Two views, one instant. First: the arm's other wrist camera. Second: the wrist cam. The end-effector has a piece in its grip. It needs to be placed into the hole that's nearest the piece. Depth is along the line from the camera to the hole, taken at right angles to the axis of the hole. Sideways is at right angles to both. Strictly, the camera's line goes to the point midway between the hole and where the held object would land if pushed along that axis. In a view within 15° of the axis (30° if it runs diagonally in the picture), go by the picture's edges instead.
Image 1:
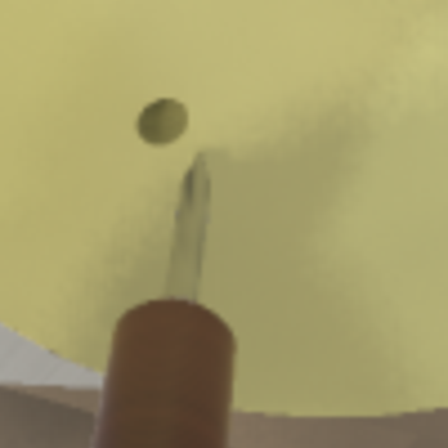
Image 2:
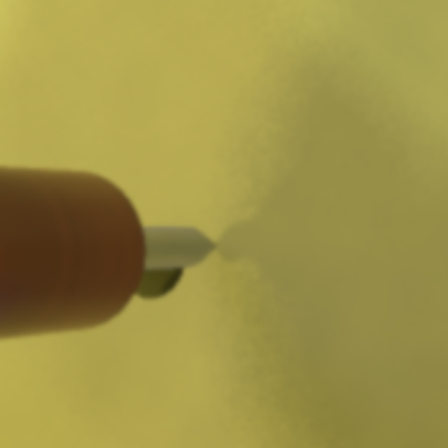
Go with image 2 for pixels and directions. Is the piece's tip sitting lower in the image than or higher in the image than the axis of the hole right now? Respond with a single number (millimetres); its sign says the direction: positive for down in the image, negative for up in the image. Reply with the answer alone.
-5
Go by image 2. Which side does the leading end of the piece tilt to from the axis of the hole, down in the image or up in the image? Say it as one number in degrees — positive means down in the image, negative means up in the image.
-17
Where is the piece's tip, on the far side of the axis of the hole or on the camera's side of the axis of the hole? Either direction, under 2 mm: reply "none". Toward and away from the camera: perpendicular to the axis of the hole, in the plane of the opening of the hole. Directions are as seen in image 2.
camera's side
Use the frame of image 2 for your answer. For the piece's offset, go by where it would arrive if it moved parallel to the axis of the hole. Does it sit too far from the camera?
No.
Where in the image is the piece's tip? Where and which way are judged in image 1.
[200, 152]
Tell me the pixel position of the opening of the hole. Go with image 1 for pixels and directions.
[162, 122]
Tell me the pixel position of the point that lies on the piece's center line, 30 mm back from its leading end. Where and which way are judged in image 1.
[163, 420]
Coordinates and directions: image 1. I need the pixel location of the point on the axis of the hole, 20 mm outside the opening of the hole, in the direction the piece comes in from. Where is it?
[210, 255]
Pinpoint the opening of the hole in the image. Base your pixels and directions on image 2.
[154, 268]
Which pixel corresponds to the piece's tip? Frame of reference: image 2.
[214, 246]
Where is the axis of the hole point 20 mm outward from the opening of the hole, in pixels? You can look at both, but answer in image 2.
[37, 175]
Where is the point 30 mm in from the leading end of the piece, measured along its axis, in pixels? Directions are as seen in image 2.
[19, 252]
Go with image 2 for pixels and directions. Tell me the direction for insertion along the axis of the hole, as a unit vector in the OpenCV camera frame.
[0.39, 0.36, 0.85]
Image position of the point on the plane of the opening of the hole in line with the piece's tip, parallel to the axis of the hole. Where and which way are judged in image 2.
[215, 247]
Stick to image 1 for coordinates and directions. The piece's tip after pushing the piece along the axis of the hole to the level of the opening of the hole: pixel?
[199, 150]
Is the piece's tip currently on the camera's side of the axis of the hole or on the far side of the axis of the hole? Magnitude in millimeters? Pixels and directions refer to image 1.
far side, 5 mm
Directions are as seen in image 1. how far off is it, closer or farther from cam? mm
farther, 5 mm
